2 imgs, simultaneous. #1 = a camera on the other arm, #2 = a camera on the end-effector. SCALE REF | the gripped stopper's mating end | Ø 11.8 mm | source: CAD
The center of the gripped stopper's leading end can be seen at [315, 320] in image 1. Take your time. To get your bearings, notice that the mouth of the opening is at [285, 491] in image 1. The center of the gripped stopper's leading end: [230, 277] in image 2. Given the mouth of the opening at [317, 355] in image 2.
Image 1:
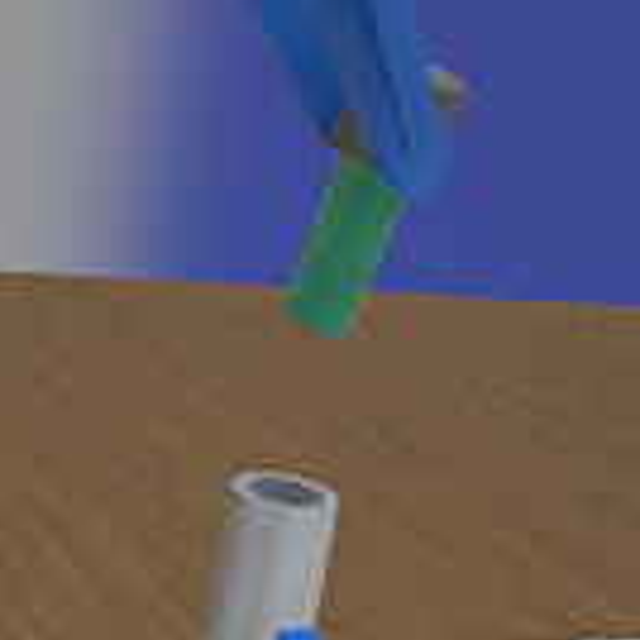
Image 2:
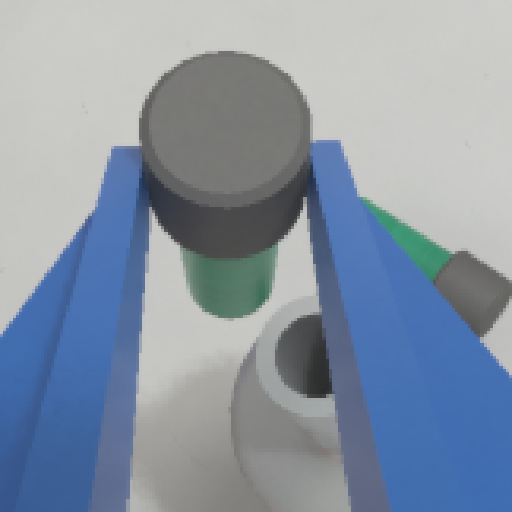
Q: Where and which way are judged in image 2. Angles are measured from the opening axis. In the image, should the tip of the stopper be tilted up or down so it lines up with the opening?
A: up

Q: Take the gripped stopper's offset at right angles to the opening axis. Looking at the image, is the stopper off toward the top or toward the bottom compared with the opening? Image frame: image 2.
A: It's off toward the top of the image.

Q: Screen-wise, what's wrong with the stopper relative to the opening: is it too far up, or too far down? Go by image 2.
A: It's too far up on the screen.

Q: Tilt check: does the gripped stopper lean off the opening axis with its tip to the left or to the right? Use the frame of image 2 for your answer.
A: Left

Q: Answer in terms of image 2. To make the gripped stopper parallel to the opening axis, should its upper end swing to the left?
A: Yes

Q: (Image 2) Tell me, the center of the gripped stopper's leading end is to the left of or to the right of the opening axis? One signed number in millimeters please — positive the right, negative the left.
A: -7

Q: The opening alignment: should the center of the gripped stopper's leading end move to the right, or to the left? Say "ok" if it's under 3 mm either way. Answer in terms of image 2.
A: Right
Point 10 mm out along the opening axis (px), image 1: [296, 433]
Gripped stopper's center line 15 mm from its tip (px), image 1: [349, 235]
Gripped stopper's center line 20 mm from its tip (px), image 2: [228, 215]
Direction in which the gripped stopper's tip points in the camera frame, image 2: [-0.01, 0.56, 0.83]
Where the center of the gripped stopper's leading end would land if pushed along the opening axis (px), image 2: [269, 326]
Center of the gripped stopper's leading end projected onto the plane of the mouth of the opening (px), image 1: [286, 475]

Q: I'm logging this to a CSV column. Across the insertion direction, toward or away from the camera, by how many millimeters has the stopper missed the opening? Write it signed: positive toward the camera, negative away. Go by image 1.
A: -8
